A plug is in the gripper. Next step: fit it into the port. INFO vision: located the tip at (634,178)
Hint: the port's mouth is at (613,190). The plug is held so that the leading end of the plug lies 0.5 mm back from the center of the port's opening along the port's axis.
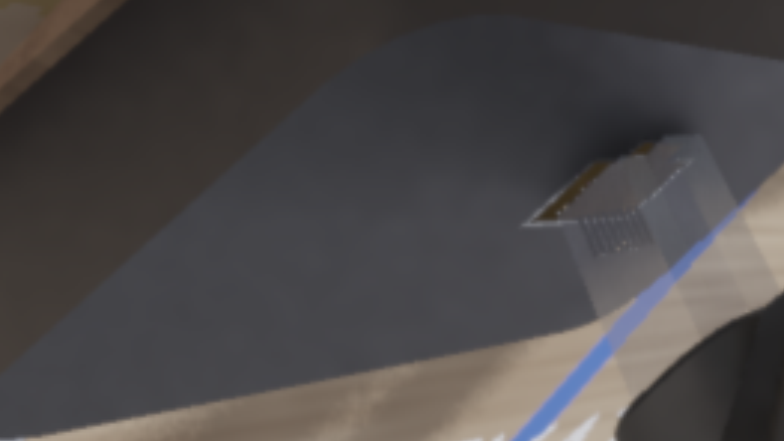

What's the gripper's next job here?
Tilt the plug's rear end 2 deg left and 2 deg closer to the camera, pivoting on its tip. Shift the plug 0.18 cm left and 0.11 cm farther from the camera. Then guide it straight in.

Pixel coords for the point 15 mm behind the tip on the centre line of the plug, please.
(716,356)

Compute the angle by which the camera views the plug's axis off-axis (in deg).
71 deg

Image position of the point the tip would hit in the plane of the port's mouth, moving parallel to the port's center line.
(632,173)

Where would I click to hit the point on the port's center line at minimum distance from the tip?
(615,195)

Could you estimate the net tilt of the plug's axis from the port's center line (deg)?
3 deg
